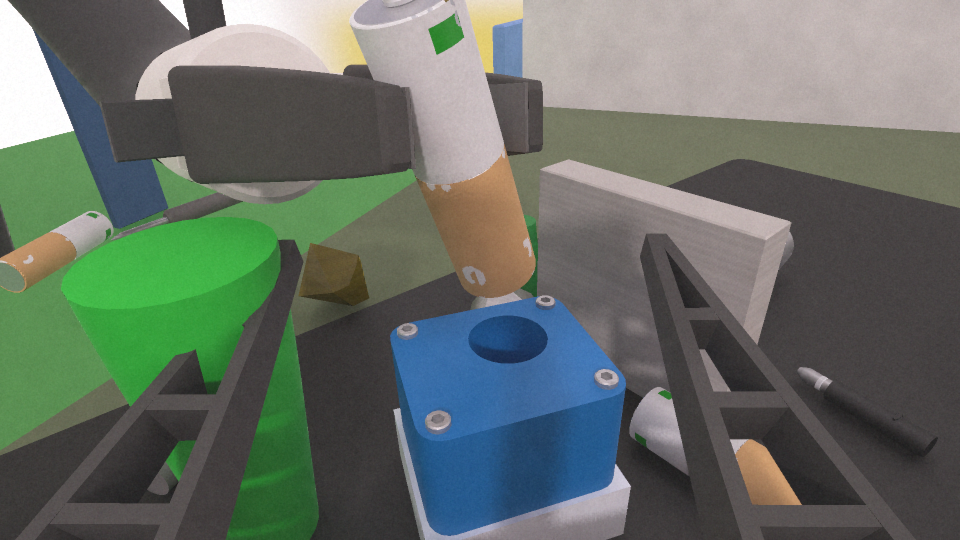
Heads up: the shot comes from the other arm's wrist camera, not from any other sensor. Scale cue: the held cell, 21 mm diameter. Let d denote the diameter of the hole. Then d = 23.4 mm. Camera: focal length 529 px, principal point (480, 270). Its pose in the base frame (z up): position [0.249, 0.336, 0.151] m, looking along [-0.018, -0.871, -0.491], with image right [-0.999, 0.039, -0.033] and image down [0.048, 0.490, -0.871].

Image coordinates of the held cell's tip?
(497, 269)
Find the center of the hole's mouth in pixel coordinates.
(507, 338)
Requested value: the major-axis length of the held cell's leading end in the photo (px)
78
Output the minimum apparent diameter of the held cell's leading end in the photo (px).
54
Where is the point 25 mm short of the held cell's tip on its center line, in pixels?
(472, 196)
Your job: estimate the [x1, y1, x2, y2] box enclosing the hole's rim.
[468, 315, 547, 363]
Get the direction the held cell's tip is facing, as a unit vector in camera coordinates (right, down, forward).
[0.26, 0.68, 0.68]
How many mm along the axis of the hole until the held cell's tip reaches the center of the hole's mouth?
24.8 mm
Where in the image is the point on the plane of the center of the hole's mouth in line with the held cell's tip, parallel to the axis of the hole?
(498, 343)
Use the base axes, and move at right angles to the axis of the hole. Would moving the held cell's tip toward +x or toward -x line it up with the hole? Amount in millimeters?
2.8 mm -x
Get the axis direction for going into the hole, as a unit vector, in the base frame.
[0.00, 0.00, -1.00]
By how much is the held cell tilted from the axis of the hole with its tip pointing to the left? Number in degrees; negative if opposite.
-13
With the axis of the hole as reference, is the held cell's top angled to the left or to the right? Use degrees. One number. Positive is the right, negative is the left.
-13
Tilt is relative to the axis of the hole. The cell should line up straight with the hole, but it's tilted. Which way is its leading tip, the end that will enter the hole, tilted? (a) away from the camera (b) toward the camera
a
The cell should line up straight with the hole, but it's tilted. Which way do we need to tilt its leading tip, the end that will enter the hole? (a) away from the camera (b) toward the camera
b
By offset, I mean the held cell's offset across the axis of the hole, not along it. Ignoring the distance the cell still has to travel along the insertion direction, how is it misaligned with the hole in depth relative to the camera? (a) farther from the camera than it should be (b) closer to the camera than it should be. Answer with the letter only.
b
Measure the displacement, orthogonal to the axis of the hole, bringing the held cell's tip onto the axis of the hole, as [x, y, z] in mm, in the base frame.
[-2.8, -2.3, 0.0]
